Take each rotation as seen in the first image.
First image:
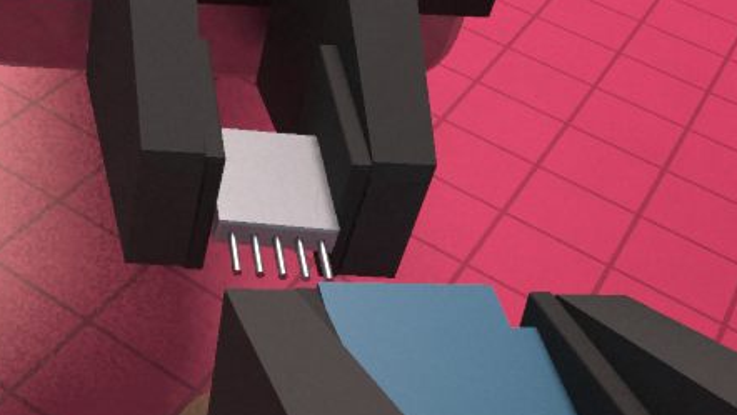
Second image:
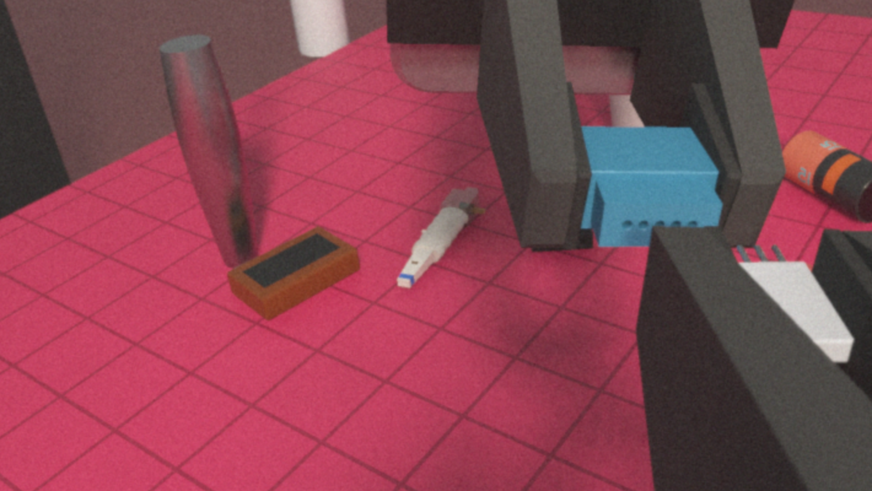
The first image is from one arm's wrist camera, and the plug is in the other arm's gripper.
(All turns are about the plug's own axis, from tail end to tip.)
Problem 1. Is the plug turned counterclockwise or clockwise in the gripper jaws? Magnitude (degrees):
clockwise, 2.5 deg
